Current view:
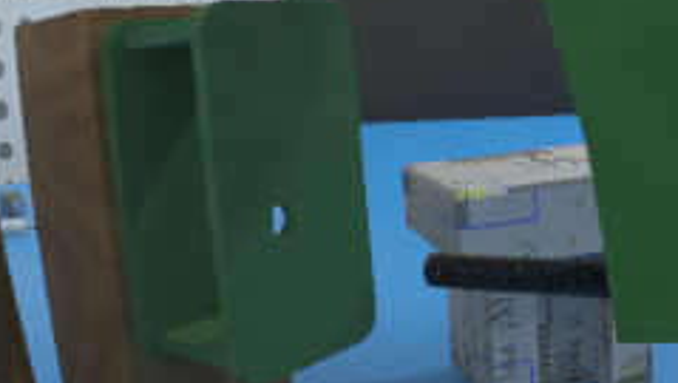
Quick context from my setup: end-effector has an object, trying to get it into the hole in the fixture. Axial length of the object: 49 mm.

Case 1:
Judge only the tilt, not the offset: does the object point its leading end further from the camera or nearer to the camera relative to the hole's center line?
nearer

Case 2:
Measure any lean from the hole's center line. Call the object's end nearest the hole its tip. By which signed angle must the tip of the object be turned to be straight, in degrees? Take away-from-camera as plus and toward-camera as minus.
+5°

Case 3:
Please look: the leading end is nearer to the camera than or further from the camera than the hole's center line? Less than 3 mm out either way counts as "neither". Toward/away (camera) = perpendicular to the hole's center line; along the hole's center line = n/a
neither

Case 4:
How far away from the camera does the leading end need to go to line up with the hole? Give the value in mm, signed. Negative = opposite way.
-2.1
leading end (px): [431, 269]
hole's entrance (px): [282, 221]
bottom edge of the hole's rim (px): [280, 237]
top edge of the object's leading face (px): [432, 251]
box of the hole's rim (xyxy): [270, 204, 294, 237]
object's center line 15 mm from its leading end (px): [533, 275]
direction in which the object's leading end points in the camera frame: [-0.82, 0.03, 0.57]
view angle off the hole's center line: 45°
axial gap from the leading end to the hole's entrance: 27.2 mm
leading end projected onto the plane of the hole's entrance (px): [289, 253]
